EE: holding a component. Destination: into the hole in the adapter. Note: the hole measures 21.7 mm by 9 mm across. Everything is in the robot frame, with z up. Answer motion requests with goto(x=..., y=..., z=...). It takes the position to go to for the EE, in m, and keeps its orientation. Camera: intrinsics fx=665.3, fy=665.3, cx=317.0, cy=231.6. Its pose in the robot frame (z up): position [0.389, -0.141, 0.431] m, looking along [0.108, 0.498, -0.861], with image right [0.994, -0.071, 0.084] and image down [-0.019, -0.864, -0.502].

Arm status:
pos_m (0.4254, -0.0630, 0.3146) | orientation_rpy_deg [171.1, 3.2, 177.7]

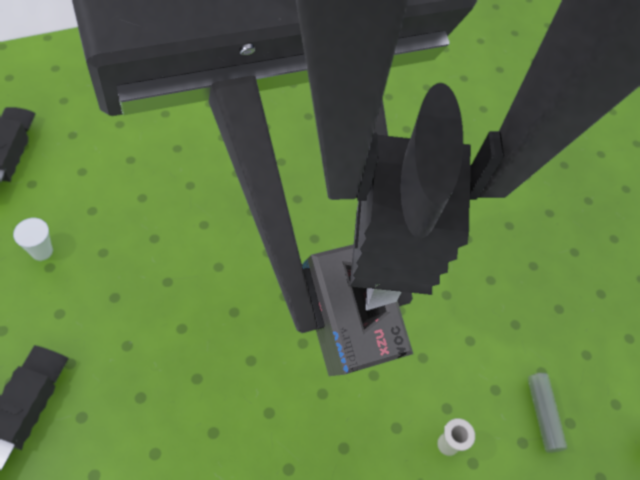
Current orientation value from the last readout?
[171.1, 3.2, 177.7]
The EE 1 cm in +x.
goto(x=0.4354, y=-0.0630, z=0.3146)
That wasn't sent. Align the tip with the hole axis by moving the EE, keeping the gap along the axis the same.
goto(x=0.4259, y=-0.0648, z=0.3140)
